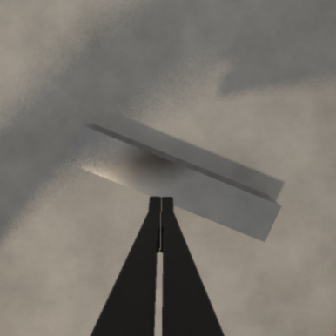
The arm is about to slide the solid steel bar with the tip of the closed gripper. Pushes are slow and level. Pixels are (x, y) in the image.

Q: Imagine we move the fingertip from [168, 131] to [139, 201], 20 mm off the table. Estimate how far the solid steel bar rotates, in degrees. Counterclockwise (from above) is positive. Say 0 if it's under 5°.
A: 34
